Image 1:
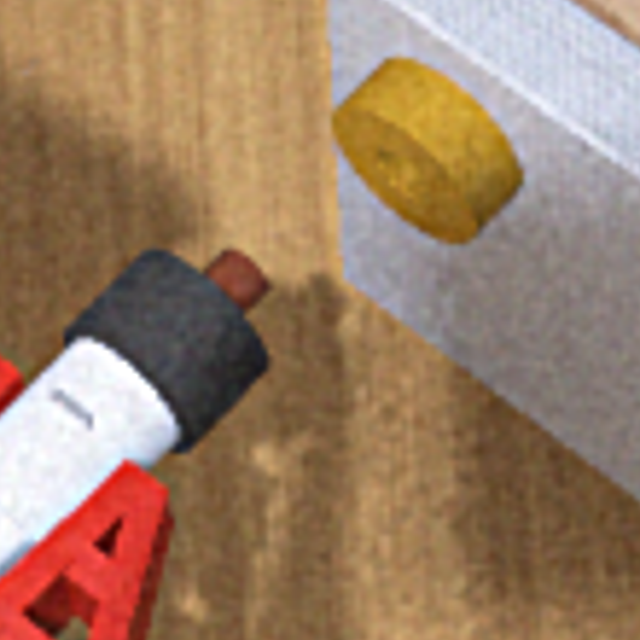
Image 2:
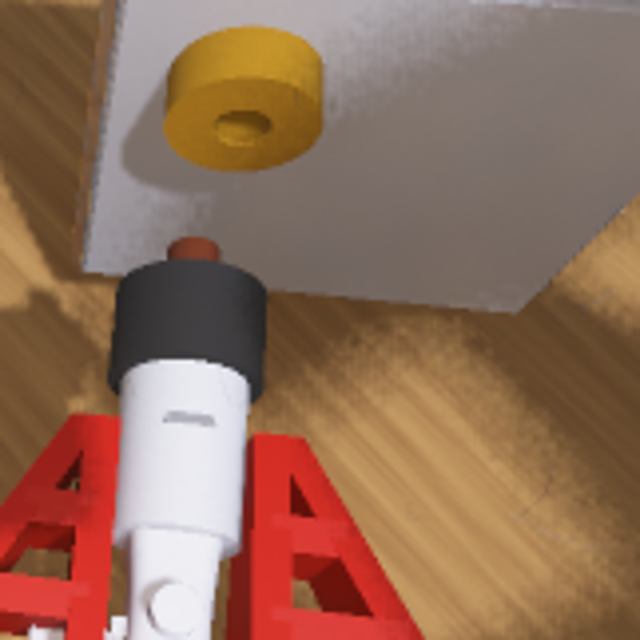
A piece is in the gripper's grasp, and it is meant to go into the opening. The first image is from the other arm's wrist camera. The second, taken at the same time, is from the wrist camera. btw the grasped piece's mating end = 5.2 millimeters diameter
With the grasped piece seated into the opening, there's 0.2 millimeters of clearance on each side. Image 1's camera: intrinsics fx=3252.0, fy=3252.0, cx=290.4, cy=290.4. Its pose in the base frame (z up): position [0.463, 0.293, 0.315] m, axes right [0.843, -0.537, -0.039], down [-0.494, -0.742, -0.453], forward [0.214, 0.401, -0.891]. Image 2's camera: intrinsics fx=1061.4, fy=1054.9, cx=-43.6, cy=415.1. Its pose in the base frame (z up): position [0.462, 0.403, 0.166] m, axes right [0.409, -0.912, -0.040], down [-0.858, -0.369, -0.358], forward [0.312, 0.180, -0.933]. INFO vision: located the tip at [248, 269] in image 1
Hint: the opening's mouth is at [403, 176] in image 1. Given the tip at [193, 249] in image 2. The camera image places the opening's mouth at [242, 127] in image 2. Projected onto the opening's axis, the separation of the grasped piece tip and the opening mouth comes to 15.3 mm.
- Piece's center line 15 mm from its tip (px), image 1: [127, 390]
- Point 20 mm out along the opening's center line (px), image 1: [249, 337]
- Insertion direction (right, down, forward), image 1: [0.65, -0.69, 0.32]
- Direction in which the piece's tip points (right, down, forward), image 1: [0.66, -0.67, 0.33]
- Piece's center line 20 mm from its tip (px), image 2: [180, 433]
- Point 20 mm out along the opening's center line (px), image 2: [234, 296]
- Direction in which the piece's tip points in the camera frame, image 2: [0.14, -0.92, 0.36]
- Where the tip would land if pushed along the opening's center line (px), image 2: [201, 123]
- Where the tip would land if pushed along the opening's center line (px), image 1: [365, 147]

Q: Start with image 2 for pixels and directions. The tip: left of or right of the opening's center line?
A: Left

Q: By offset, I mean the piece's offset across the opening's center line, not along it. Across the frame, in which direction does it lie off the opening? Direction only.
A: left
